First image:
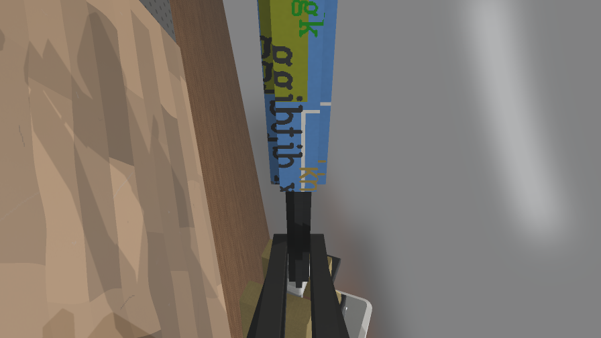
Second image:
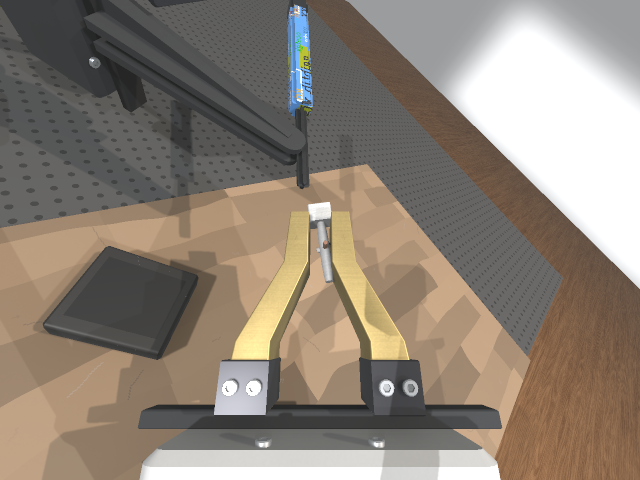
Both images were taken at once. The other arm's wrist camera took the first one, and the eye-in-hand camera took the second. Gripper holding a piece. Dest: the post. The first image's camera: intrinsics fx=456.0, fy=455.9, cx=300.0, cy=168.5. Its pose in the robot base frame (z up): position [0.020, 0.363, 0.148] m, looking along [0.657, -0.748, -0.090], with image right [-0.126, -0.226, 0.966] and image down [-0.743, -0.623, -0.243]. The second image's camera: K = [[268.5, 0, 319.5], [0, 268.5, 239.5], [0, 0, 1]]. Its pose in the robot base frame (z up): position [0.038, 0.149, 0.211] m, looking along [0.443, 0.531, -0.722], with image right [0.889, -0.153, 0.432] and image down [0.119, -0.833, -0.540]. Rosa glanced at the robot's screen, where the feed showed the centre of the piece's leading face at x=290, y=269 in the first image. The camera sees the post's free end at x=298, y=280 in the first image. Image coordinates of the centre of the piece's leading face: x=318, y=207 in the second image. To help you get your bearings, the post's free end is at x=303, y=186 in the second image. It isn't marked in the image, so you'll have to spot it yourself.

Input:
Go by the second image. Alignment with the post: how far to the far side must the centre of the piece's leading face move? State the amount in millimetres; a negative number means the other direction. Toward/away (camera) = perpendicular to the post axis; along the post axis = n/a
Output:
-5
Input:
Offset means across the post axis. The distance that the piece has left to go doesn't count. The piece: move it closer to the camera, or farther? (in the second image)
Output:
Closer
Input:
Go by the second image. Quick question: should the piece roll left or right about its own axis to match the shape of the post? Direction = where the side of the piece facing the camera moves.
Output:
Right
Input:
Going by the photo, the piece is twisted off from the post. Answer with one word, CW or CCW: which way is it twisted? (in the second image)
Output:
CCW
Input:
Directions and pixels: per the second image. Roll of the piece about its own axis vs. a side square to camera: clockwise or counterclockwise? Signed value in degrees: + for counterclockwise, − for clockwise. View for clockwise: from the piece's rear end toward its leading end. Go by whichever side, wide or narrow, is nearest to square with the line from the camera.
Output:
-4
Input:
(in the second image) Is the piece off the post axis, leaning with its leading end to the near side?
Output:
Yes
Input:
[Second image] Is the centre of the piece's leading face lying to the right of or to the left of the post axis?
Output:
Right
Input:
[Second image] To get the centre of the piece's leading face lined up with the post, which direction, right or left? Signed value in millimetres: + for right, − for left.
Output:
-7
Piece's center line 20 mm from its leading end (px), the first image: x=291, y=292
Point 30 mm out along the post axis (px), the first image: x=299, y=321
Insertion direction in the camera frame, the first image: [0.00, -0.66, -0.75]
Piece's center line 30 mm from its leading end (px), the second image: x=327, y=266
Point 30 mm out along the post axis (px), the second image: x=305, y=245
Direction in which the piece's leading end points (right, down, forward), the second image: [-0.13, -0.94, 0.32]
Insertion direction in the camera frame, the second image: [-0.05, -0.93, 0.35]
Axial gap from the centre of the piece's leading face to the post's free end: 9 mm
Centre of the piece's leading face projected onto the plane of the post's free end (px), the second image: x=317, y=192
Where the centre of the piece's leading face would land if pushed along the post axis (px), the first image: x=290, y=255
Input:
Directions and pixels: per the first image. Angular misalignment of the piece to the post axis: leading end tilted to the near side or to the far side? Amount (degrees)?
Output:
Near side, 5 degrees
